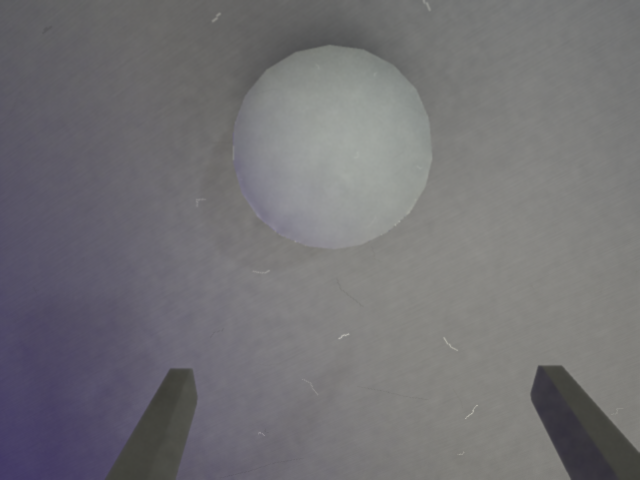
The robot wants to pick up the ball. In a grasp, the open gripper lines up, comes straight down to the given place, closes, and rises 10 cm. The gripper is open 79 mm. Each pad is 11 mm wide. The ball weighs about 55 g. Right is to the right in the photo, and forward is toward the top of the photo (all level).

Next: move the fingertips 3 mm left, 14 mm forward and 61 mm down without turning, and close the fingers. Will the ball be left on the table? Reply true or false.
true
